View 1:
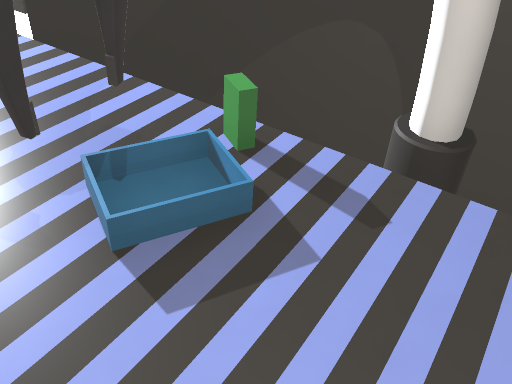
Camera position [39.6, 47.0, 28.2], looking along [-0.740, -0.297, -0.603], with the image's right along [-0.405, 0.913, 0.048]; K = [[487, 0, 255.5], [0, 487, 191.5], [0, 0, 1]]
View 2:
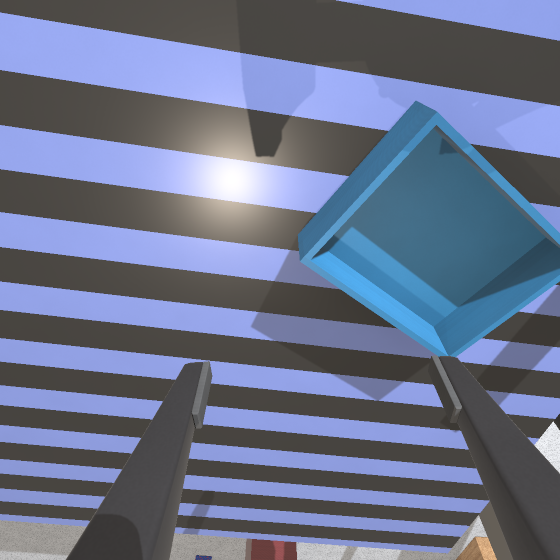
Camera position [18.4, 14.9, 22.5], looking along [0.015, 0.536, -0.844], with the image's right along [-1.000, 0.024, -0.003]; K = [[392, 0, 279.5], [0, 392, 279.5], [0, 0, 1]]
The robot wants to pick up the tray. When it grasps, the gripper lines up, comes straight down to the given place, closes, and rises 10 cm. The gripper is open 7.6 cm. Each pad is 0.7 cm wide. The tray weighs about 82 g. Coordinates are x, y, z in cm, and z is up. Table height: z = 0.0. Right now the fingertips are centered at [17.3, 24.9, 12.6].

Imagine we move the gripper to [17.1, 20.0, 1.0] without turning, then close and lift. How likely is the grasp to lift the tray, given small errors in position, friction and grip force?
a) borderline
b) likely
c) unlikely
c

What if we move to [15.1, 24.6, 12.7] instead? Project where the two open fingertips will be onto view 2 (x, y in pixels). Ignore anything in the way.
[274, 363] and [497, 358]

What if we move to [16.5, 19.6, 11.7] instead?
[221, 219] and [480, 211]

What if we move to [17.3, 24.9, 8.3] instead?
[225, 297] and [397, 293]
